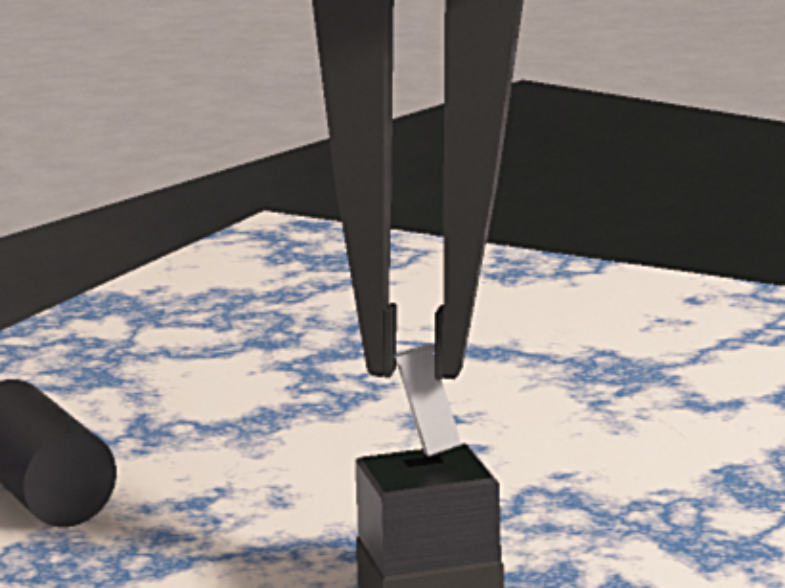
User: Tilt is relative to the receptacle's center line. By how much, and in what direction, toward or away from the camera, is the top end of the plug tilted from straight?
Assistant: 10.9° away from the camera

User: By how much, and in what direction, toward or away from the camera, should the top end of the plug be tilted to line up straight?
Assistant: 10.9° toward the camera

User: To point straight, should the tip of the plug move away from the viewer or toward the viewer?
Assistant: away

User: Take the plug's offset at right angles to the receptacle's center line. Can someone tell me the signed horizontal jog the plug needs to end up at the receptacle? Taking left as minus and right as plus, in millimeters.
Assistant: -5 mm

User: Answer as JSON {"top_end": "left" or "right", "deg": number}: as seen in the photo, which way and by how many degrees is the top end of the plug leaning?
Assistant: {"top_end": "left", "deg": 15.0}

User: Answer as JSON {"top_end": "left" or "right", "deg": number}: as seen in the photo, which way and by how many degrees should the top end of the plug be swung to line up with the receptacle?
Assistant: {"top_end": "right", "deg": 15.0}
